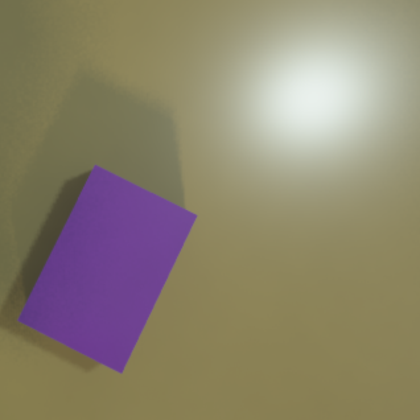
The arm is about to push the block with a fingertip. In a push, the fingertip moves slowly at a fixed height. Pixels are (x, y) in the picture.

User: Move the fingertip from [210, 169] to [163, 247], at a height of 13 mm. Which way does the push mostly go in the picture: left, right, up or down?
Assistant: down

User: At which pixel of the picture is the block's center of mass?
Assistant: [107, 263]

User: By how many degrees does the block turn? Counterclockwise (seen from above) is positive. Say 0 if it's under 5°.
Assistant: -15
